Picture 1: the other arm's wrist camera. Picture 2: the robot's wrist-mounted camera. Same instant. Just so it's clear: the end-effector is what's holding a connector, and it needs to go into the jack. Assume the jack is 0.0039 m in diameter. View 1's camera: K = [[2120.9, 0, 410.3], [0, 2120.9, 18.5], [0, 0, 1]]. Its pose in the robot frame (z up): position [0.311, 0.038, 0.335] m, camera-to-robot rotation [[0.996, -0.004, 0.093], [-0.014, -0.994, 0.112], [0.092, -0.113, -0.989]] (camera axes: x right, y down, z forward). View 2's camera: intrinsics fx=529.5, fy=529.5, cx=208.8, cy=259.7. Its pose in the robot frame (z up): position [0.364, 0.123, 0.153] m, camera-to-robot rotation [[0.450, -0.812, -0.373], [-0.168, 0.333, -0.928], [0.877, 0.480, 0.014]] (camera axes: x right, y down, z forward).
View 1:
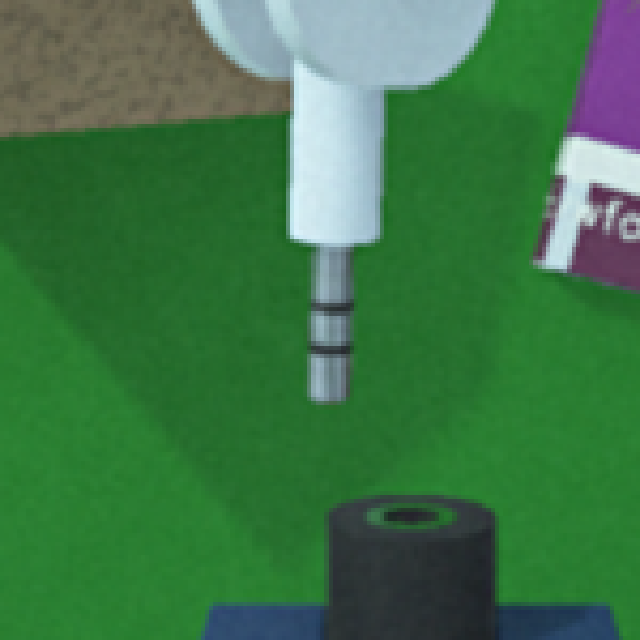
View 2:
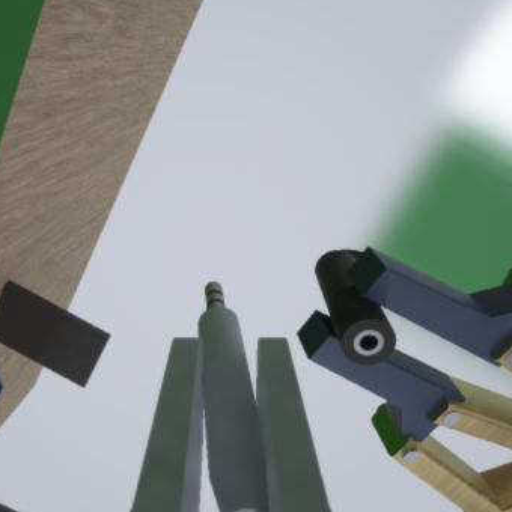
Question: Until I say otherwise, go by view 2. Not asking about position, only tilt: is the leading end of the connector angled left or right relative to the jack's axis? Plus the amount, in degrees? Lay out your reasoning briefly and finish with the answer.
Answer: Leading end at x=213, y=287
50 mm back along its center line: x=241, y=489
If it were straight, that would be at x=201, y=486
The difference has a component of 36.7 px right
At about 8.64 px/mm, that's 36.7 / 8.64 = 4.2 mm
Its back end leans asin(4.2 / 50) = 5° that way, so its leading end points left
Answer: left, 5°
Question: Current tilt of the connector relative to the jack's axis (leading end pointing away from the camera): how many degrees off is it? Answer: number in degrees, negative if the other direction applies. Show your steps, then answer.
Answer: If it were straight, the connector would be seen about 27° from end-on
It's seen about 28° from end-on
Its back end leans 28 - 27 = 1° farther from the camera, so its leading end points closer to the camera
Answer: -1
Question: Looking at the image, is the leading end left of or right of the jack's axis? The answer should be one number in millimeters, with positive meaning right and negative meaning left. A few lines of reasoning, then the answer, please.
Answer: Leading end at x=213, y=287, jack at x=368, y=342
Gap along the axis ≈ 0.3 mm
Pushed straight in, it lands at x=213, y=287
Its miss has a component of 139.7 px left
Scale that way ≈ 4.94 px/mm
Offset = 139.7 / 4.94 = 28.3 mm
Answer: -28.3
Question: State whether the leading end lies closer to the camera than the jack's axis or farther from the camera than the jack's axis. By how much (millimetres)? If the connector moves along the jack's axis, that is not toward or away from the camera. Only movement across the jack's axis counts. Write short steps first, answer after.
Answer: View 2: leading end at x=213, y=287, jack at x=368, y=342
View 1: leading end at x=328, y=400, jack at x=410, y=516
Let g be the gap along the axis, d the offset away from view 2's camera, and s the offset to the right in view 2
s ≈ -28.3 mm
In view 2 it looks -20.7 mm out along the axis: 0.58 g + 0.8 d + 0.17 s = -20.7
In view 1 it looks 9.3 mm out along the axis: 0.96 g - 0.19 d - 0.18 s = 9.3
Solving: g = 0.4 mm, d = -20.1 mm
Answer: closer, 20.1 mm
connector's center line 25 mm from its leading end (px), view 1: x=339, y=101
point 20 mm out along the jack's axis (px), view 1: x=410, y=217
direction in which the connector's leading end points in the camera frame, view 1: [-0.04, 0.99, 0.12]
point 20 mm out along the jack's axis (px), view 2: x=396, y=405
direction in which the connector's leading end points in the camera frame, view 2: [-0.06, -0.41, 0.91]
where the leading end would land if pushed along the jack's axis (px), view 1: x=328, y=403
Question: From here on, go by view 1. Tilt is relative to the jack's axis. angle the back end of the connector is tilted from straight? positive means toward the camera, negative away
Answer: +5°
